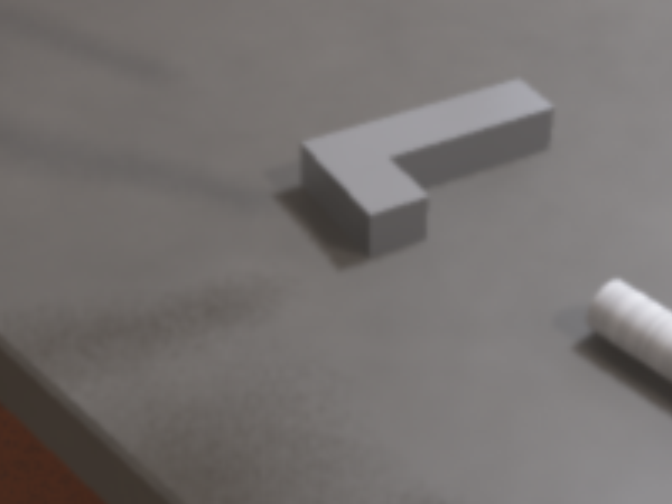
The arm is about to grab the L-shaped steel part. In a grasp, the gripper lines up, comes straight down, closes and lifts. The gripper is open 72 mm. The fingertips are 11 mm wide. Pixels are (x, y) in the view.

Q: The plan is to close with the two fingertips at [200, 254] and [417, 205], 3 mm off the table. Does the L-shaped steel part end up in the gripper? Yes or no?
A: Yes
